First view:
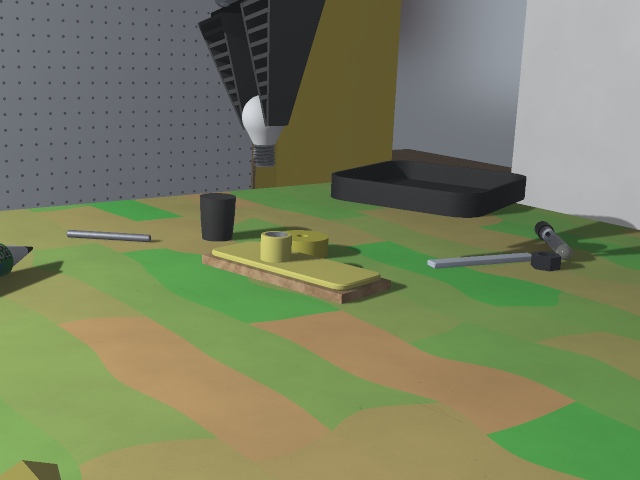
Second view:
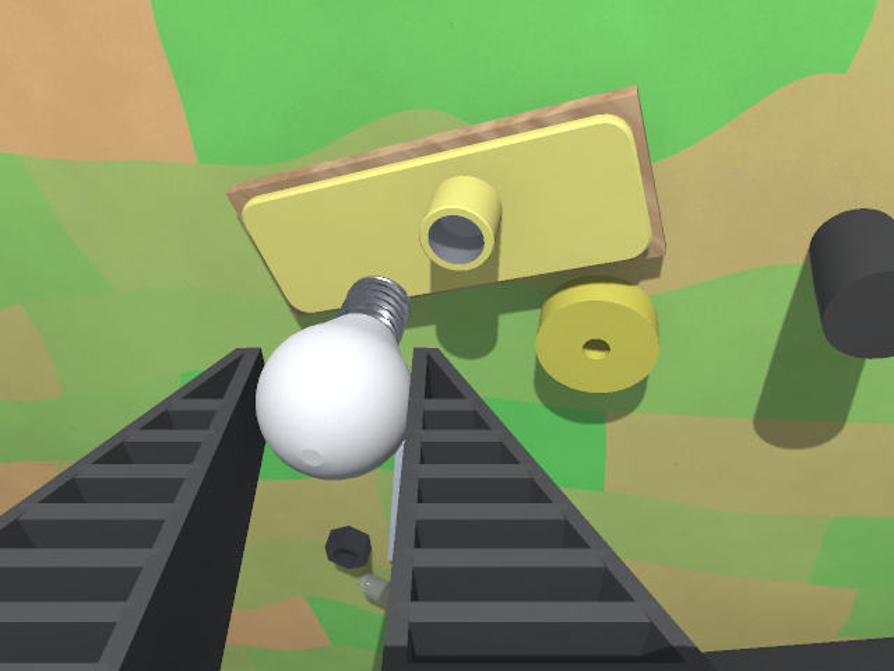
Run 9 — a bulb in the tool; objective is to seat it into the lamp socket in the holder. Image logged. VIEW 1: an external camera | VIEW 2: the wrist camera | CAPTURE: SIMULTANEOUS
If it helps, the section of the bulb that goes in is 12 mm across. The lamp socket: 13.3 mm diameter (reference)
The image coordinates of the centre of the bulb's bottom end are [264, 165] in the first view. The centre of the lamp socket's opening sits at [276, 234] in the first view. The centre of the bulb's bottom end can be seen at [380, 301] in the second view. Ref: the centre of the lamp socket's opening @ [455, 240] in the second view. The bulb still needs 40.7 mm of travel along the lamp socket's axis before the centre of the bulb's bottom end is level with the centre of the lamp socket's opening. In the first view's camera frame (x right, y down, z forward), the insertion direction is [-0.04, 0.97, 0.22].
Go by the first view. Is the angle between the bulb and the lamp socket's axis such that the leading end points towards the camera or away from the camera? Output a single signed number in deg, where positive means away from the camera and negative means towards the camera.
1
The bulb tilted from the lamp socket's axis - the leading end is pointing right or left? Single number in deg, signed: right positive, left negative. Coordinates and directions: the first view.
2
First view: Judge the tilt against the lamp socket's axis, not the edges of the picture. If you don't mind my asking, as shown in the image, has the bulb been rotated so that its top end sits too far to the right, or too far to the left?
Its top end sits 2° too far to the left.
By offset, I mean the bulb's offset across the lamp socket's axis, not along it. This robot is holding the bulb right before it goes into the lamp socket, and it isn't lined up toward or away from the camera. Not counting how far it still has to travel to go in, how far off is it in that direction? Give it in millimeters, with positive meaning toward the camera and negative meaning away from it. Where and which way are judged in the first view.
+11.2 mm
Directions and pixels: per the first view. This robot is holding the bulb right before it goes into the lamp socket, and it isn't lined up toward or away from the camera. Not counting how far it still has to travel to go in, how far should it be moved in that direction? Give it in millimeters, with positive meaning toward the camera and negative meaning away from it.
-11.2 mm
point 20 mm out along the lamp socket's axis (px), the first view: [277, 199]
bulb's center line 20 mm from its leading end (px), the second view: [348, 373]
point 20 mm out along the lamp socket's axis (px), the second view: [438, 291]
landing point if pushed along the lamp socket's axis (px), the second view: [427, 191]
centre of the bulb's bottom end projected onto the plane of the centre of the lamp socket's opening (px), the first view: [262, 238]
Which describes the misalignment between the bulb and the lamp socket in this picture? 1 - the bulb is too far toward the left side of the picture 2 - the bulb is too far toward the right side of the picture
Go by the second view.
1
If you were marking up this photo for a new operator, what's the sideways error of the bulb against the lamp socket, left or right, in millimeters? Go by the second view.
Left, 9.9 mm
